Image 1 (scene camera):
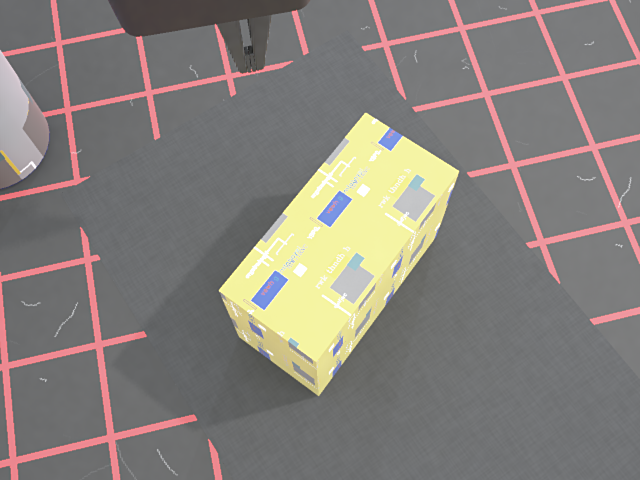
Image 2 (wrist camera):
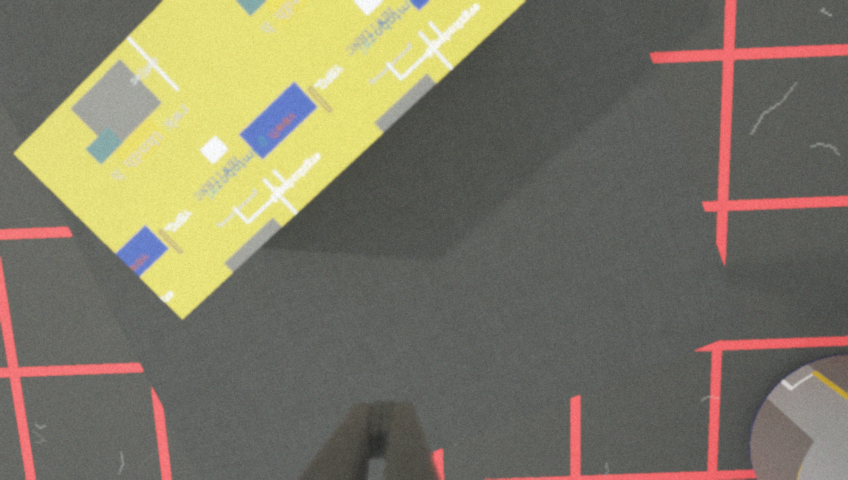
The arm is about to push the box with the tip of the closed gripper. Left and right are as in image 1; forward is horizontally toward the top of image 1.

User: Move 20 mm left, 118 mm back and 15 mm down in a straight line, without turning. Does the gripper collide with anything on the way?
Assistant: No.
